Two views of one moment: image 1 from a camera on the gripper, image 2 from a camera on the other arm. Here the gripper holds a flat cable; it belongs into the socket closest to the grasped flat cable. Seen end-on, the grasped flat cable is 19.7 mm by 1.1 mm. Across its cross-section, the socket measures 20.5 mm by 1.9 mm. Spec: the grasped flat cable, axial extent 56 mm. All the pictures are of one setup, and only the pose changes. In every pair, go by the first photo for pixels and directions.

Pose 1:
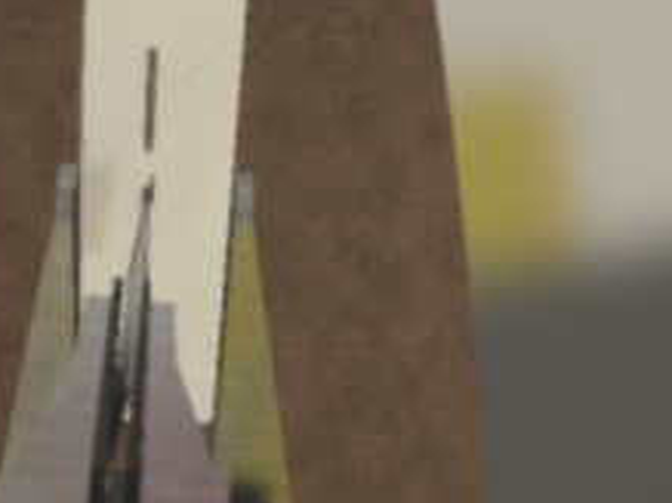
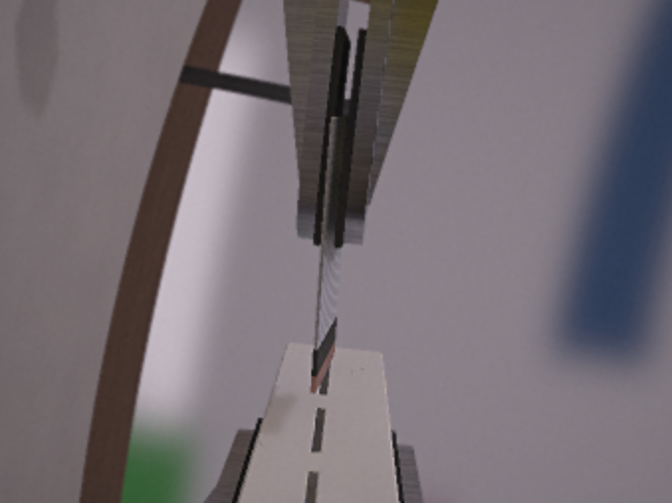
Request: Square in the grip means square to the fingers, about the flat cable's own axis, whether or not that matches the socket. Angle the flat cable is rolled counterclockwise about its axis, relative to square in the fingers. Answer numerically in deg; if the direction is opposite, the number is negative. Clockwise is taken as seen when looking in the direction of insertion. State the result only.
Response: -6.3
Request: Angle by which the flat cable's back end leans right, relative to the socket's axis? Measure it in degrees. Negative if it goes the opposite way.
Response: -1.1
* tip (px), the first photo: (142,220)

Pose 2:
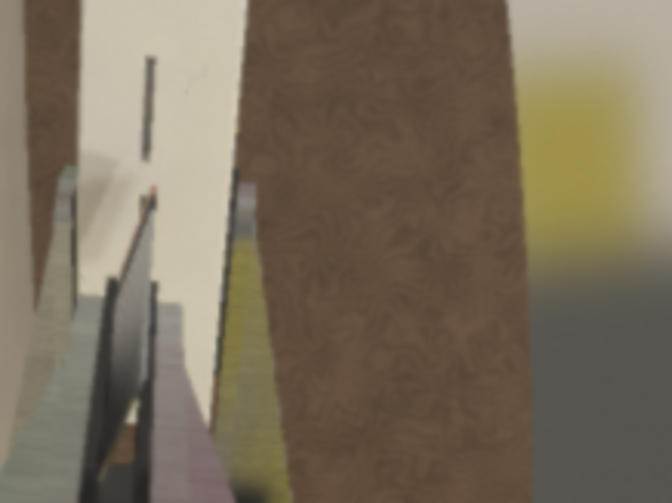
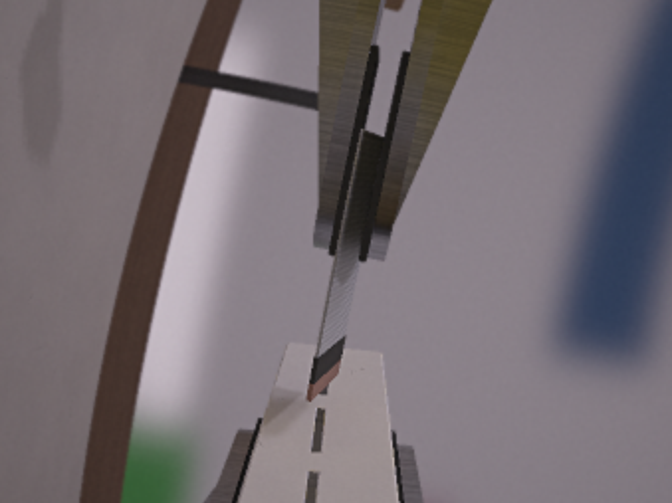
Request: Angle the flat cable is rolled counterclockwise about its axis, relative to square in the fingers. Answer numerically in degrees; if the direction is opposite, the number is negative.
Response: -13.5
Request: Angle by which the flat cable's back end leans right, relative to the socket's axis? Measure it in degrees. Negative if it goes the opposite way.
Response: 4.7
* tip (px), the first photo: (137,231)

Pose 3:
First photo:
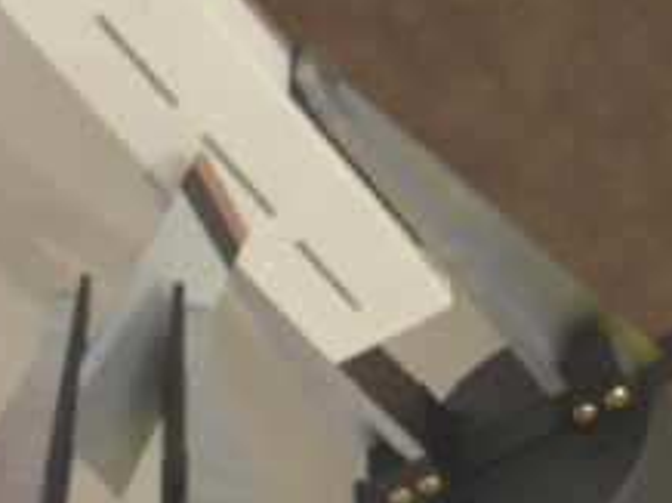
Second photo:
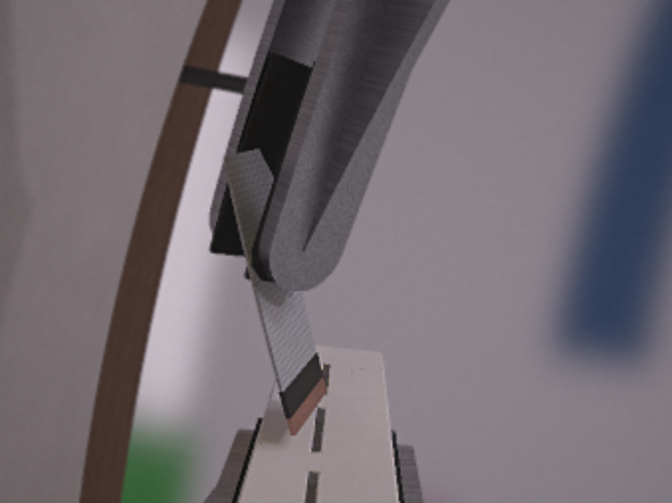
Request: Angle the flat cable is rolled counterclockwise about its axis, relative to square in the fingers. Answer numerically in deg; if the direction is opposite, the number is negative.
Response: 33.0
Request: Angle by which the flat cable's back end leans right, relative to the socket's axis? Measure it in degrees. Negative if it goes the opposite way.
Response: -10.8
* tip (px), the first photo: (224,193)

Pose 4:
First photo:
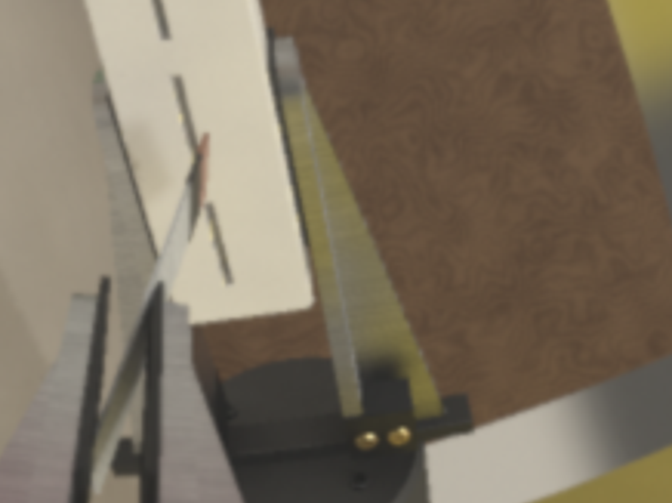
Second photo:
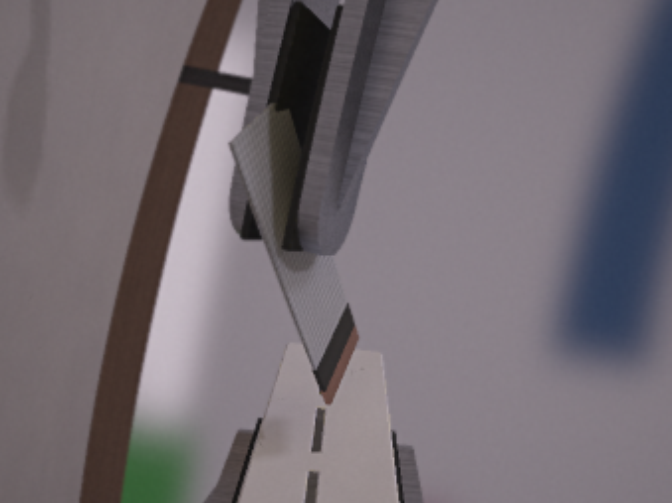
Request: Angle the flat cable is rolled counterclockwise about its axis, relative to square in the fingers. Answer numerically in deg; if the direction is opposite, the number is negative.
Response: 4.6
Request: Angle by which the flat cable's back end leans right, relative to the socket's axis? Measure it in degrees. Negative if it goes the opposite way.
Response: -11.1
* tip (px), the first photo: (205,165)

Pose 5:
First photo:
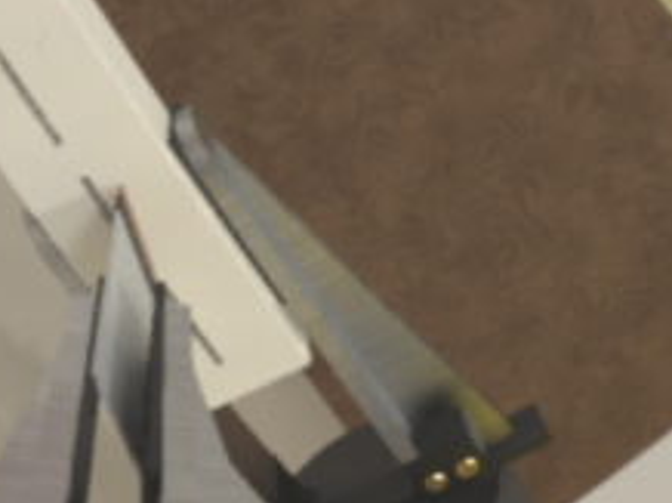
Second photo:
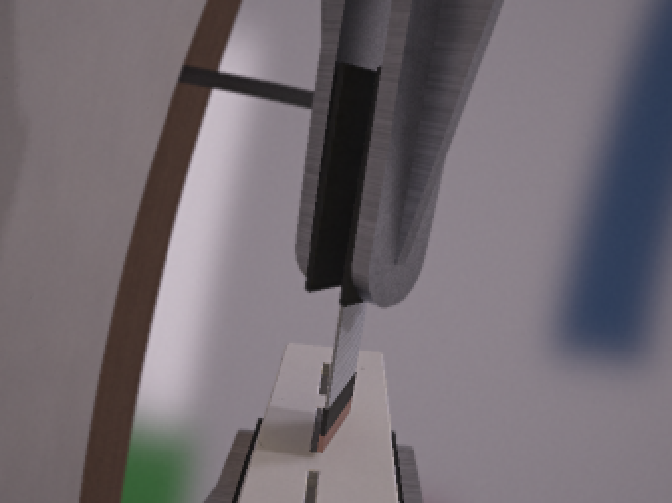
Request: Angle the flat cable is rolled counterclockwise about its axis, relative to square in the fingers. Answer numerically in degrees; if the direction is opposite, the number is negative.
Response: 22.9
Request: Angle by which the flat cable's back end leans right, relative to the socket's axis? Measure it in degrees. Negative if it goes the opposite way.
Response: 3.0
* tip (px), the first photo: (137,231)
